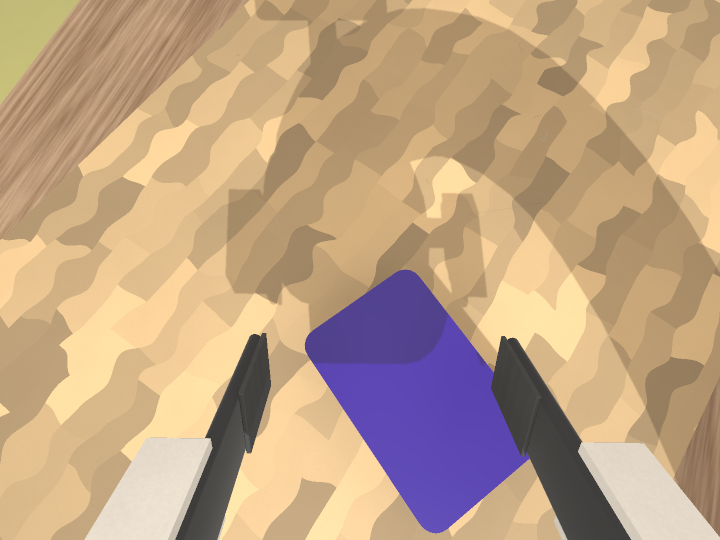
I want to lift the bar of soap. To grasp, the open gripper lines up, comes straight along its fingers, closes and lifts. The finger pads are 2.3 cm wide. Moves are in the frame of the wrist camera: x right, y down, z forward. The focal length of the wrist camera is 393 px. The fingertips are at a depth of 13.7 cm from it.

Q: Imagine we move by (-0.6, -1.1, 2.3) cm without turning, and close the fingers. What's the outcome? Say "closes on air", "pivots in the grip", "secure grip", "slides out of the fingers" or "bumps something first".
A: bumps something first
